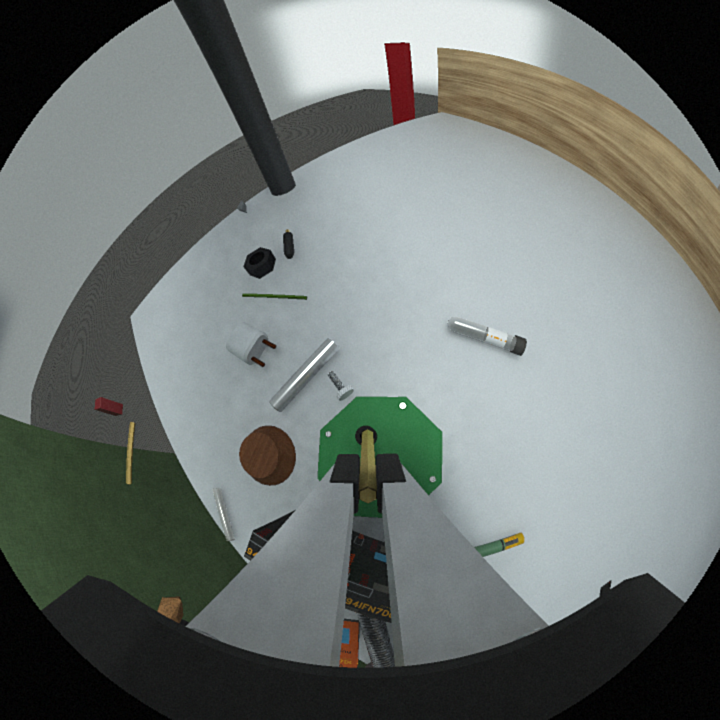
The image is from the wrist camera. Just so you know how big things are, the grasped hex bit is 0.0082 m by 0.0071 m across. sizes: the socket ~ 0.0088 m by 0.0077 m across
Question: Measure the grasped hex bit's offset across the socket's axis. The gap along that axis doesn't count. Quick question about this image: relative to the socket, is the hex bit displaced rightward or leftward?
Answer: It's displaced rightward.
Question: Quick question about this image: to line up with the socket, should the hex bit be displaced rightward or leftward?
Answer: It should be displaced leftward.
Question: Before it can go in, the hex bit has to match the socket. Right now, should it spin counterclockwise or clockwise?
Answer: counterclockwise
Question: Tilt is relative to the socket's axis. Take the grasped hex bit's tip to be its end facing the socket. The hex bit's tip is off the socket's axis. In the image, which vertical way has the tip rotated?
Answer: Up
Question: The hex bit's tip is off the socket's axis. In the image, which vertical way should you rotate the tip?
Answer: Down
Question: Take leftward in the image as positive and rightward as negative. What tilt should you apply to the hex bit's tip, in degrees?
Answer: -6°
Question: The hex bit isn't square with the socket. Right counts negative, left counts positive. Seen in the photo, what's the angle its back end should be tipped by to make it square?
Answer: 6°
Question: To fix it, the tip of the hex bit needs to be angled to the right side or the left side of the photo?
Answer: It needs to be angled to the right side.
